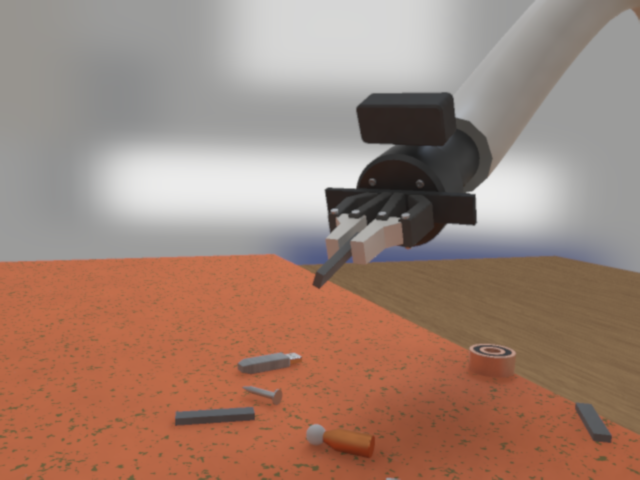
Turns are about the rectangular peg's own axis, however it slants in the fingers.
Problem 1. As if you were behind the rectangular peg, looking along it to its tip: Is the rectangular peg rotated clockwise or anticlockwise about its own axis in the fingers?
anticlockwise

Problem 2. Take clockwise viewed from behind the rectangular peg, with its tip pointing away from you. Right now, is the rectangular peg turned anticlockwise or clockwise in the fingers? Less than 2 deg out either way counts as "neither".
anticlockwise

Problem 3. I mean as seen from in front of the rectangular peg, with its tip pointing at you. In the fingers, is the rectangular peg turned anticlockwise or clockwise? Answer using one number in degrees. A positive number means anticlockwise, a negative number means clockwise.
-26

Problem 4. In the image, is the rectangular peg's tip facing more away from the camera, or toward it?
toward
